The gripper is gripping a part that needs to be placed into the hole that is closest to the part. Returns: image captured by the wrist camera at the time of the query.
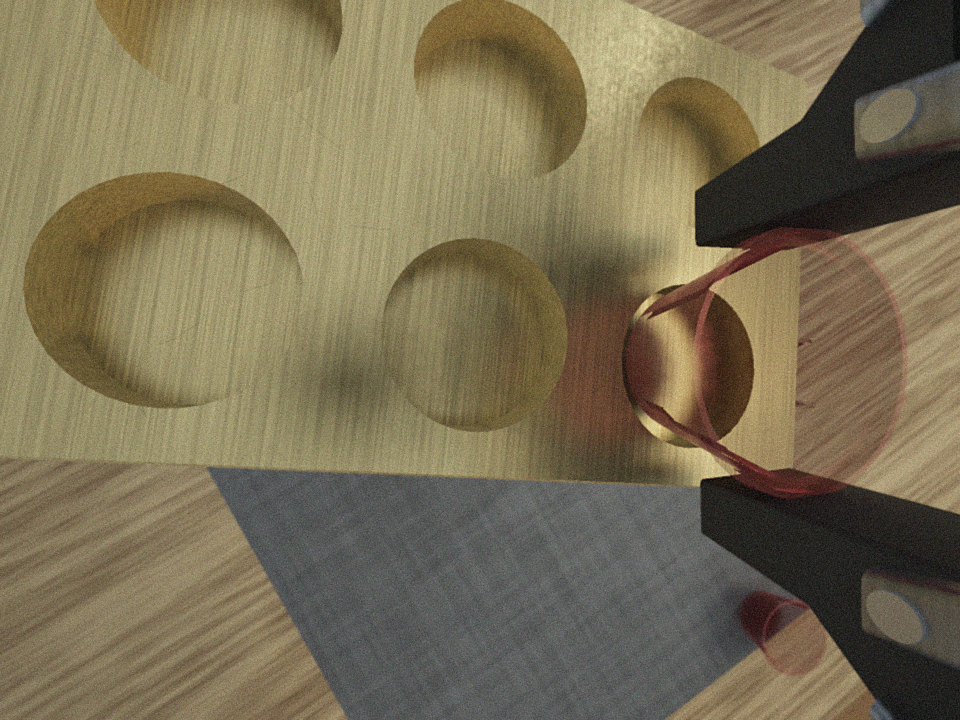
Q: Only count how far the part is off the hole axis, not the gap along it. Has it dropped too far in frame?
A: No

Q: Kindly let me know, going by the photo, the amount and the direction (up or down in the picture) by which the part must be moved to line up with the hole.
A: Down, 1 mm

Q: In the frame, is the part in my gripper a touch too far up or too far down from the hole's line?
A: up

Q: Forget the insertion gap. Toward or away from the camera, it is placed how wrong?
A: Too much toward the camera

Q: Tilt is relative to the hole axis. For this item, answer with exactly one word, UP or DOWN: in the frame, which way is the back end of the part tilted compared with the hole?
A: DOWN

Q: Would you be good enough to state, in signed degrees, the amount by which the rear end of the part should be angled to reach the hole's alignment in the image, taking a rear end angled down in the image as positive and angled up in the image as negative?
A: -3°

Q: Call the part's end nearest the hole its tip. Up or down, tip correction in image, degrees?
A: Down 3°

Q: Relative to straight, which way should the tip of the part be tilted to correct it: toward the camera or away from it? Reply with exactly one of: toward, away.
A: toward
